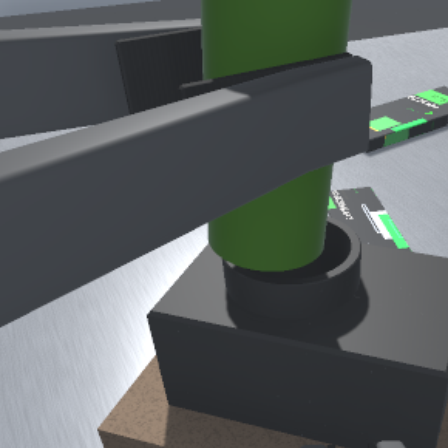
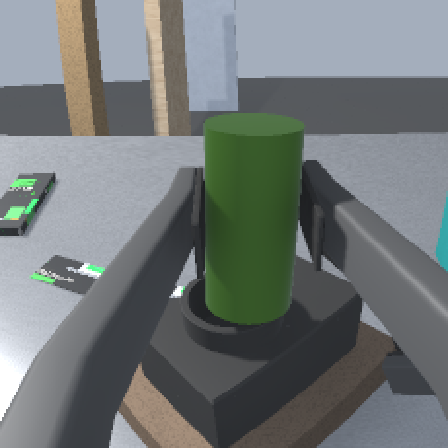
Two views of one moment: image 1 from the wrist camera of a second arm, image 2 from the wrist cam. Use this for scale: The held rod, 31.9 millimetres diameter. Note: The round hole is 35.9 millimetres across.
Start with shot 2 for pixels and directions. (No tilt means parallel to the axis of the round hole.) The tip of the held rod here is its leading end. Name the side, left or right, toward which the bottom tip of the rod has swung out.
left
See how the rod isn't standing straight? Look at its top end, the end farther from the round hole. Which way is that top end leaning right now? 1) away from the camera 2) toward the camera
1
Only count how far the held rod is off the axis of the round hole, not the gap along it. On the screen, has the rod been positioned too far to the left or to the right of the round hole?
It has been positioned too far to the right.
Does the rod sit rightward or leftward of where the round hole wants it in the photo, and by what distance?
Rightward, 6.3 mm
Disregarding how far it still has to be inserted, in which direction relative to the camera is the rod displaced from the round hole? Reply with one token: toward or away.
toward
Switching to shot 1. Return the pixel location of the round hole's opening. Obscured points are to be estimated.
[291, 245]
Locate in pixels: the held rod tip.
[266, 238]
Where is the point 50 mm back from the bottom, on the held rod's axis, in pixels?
[275, 39]
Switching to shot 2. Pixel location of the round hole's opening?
[231, 296]
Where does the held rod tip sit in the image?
[248, 298]
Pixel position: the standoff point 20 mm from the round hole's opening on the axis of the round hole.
[229, 258]
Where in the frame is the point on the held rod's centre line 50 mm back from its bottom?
[252, 173]
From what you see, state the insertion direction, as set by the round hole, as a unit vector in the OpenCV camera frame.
[0.04, 0.95, 0.30]
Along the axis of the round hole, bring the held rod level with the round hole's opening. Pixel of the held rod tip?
[248, 314]
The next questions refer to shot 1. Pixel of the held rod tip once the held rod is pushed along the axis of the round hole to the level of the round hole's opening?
[268, 266]
